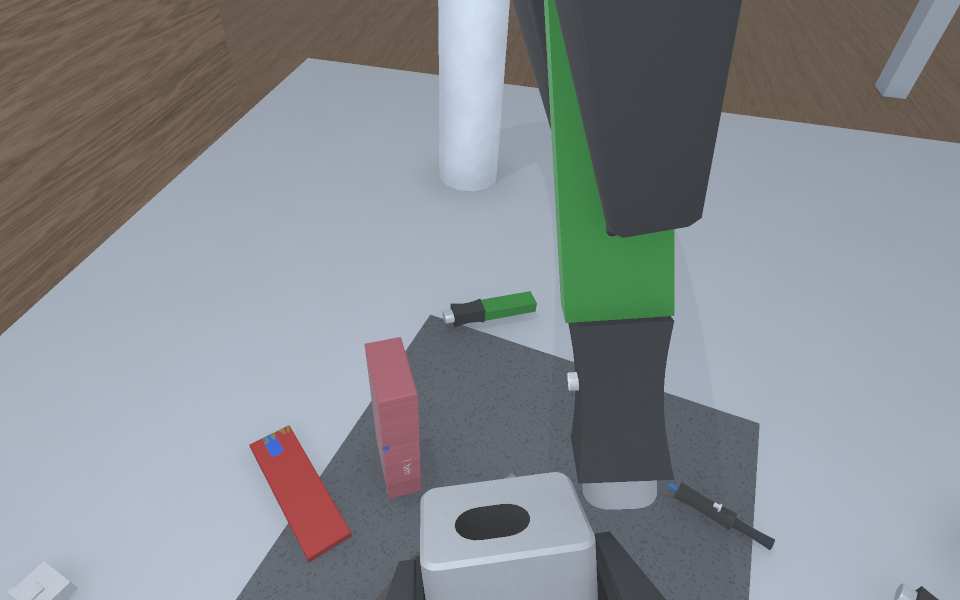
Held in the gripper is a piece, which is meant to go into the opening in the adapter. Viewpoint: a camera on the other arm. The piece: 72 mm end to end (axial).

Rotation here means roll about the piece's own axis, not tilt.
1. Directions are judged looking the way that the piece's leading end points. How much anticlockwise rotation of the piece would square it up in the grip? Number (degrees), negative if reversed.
9

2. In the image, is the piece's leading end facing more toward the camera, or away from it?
Away

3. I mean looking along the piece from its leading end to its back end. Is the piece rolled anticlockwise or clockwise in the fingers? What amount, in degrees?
9 degrees anticlockwise

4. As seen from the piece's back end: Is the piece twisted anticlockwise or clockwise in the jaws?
Clockwise

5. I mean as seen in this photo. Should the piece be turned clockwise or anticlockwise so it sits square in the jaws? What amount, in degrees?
9 degrees anticlockwise
